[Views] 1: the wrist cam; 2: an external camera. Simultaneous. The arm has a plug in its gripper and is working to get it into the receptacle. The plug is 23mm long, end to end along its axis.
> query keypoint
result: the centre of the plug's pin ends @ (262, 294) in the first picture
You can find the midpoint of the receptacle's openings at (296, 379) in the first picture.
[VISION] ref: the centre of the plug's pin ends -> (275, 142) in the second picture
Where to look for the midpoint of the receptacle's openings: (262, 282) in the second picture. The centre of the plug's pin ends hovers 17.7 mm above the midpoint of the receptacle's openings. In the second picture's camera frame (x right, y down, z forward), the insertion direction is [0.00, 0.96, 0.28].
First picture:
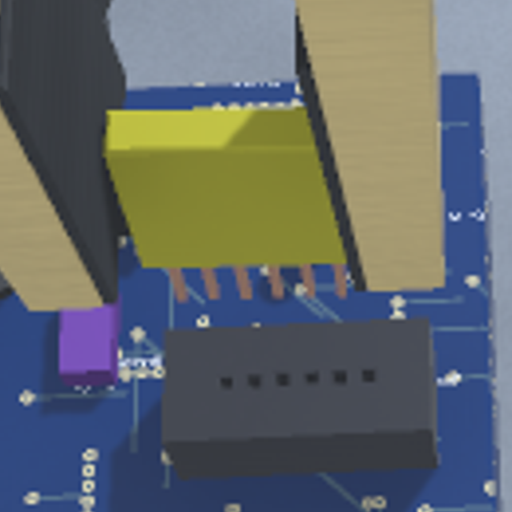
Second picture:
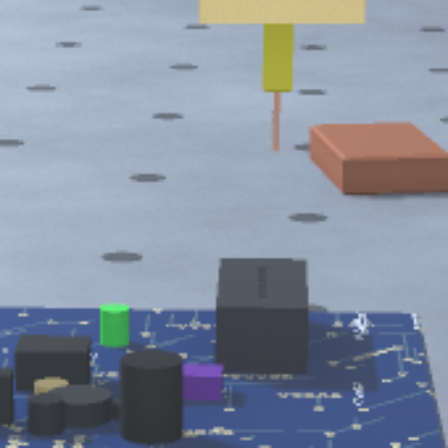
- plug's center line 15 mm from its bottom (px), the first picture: (239, 192)
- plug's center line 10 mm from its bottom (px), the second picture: (277, 60)
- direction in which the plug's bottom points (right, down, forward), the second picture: [-0.01, 0.97, 0.24]
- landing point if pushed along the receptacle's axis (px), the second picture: (273, 282)
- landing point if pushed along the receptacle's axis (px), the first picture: (294, 392)
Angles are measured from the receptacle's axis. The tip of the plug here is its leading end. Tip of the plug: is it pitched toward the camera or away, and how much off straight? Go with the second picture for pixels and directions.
Toward, 2.7°
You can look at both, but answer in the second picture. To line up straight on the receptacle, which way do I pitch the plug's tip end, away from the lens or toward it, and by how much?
Away from the lens, 2.7°
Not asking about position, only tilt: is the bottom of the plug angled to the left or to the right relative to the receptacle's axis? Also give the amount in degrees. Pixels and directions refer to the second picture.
left, 0.3°
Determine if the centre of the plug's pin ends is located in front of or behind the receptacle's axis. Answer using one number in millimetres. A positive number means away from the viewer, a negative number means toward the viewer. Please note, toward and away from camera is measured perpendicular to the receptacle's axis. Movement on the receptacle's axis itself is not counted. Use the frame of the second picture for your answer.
-0.2
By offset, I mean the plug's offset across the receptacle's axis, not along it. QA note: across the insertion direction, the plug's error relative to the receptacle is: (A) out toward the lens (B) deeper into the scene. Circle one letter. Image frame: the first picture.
A
